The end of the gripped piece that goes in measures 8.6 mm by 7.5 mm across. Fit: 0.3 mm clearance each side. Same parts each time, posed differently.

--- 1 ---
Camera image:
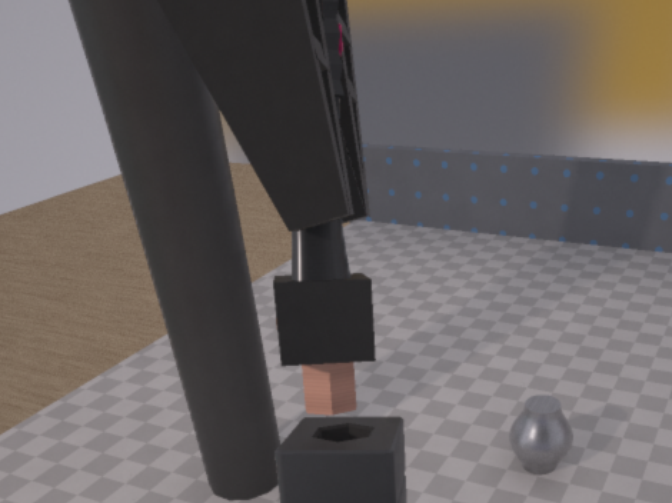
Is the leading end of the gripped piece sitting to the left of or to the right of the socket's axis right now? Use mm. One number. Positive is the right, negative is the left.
-2
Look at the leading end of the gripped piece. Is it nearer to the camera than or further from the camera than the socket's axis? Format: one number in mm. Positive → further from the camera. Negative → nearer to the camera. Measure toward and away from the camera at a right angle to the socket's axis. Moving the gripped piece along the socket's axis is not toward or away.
0
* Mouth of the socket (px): (343, 432)
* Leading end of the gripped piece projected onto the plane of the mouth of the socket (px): (332, 433)
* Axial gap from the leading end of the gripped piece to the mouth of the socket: 4 mm

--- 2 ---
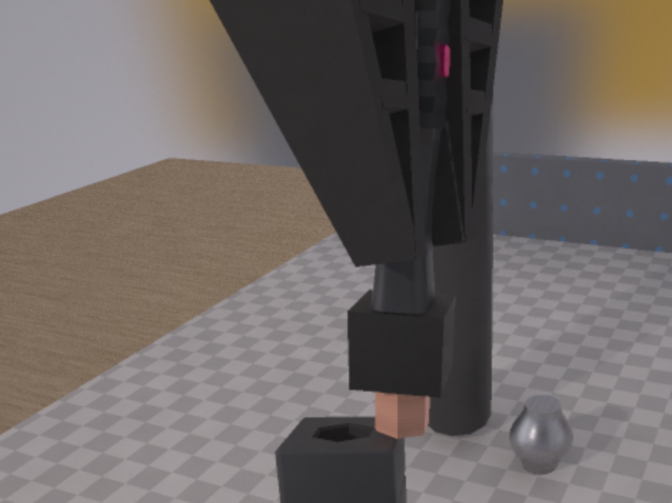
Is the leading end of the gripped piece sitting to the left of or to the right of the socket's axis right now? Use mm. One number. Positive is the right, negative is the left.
+9
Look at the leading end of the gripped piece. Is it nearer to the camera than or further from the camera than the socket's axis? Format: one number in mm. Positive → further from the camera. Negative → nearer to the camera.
-1
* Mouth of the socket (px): (343, 432)
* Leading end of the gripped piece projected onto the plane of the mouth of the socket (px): (402, 431)
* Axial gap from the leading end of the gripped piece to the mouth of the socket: 1 mm

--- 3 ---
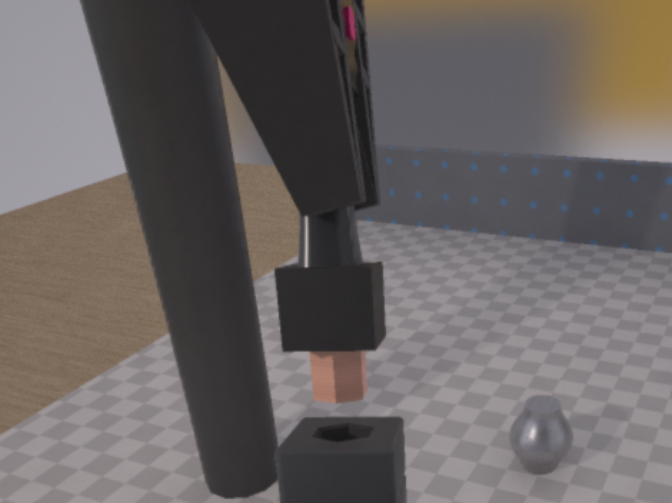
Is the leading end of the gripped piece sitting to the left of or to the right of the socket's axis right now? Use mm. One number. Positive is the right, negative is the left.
0
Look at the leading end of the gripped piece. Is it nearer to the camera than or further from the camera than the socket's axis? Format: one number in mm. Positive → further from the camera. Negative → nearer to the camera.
0
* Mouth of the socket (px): (343, 432)
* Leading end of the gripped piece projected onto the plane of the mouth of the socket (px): (343, 432)
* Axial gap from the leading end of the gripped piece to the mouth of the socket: 6 mm

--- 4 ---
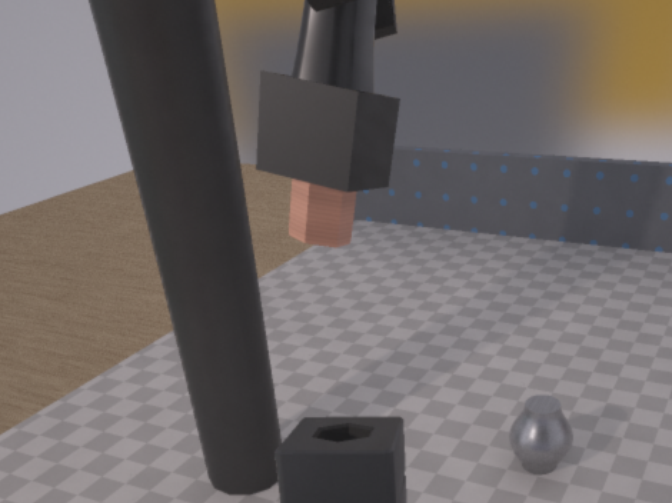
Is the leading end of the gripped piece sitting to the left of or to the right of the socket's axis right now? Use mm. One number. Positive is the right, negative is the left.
-1
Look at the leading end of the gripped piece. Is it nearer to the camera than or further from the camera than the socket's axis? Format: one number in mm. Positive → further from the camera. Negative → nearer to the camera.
0
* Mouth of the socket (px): (343, 432)
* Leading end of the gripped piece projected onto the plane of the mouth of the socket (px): (334, 432)
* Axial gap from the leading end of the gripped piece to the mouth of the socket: 28 mm

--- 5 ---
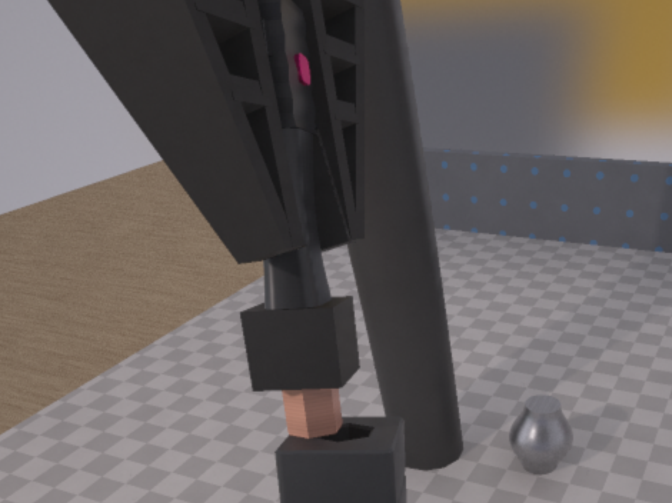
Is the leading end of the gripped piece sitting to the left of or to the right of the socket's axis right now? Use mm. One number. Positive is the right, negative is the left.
-4
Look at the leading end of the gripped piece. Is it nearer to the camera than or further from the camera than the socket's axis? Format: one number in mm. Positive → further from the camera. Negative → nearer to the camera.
+1
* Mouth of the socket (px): (343, 432)
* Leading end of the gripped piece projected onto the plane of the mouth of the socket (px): (316, 432)
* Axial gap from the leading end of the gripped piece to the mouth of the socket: 0 mm
